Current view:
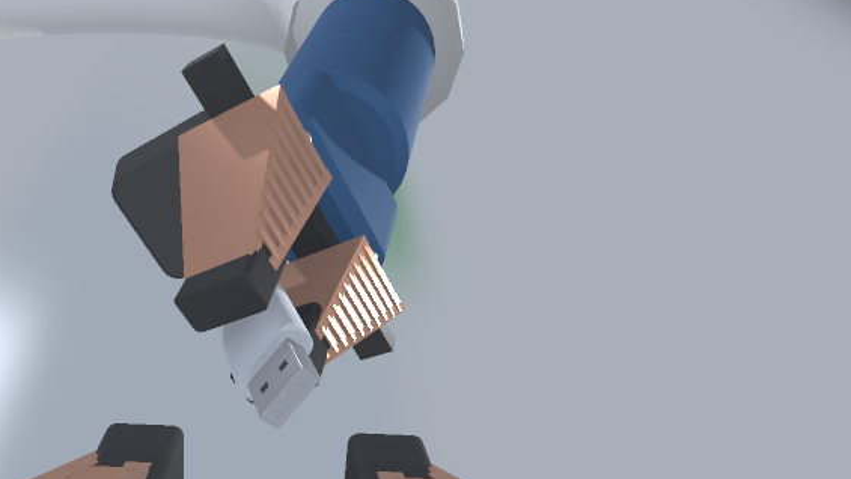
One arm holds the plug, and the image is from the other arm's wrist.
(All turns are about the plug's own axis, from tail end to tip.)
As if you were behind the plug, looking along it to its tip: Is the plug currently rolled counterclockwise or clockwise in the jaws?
Clockwise

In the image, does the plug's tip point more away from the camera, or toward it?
Toward

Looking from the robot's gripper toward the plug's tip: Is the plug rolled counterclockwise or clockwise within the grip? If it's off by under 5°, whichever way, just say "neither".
Clockwise

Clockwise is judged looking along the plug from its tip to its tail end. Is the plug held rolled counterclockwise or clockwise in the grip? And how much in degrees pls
Counterclockwise, 19°

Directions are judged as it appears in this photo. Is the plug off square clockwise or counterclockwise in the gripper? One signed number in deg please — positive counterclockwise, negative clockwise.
19
